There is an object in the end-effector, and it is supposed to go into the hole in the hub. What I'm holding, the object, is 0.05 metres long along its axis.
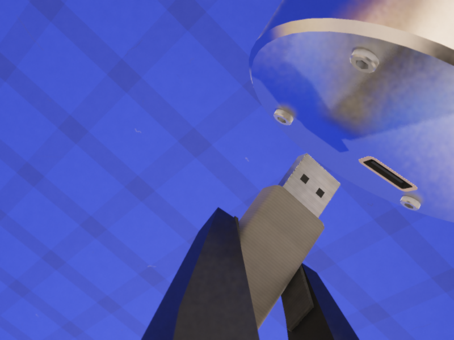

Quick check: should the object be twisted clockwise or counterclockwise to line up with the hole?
counterclockwise
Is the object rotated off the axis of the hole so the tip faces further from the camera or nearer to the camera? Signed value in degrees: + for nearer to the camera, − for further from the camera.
-6.9
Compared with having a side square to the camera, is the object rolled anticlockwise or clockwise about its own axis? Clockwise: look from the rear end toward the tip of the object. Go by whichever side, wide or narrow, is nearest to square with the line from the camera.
Clockwise
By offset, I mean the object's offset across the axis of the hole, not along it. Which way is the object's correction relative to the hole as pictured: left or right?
Right
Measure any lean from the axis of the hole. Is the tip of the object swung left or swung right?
It's swung right.
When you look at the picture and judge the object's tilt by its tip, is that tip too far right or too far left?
The tip is too far right.
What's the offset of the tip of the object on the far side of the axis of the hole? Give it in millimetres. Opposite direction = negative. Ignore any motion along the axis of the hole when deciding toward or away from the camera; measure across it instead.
0
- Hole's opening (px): (387,174)
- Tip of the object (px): (319,169)
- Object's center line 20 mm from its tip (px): (276,232)
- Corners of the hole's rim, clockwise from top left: (362,161), (372,158), (413,186), (402,189)
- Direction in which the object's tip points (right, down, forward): [0.57, -0.75, 0.34]
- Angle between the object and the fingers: 55.9 deg
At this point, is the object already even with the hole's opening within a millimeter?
No
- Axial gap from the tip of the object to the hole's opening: 7 mm
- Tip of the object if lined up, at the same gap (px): (375,198)
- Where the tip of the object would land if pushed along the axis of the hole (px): (332,146)
